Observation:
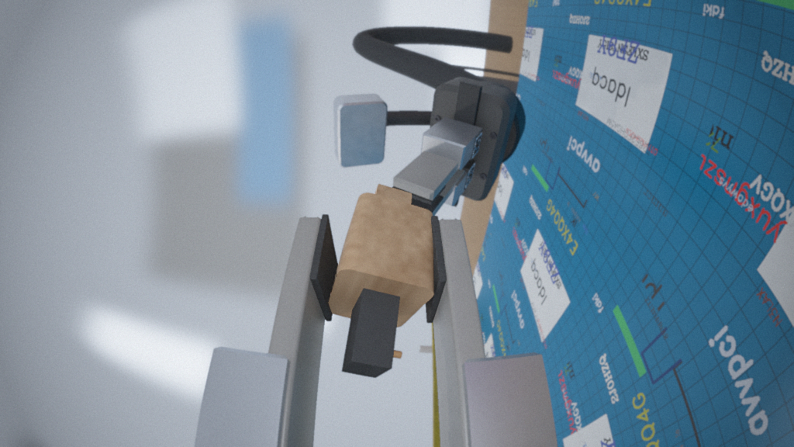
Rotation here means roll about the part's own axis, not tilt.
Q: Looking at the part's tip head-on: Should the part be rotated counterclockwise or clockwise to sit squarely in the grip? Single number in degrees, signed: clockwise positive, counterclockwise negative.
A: 16
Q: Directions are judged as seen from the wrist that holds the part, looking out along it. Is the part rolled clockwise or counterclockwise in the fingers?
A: Clockwise
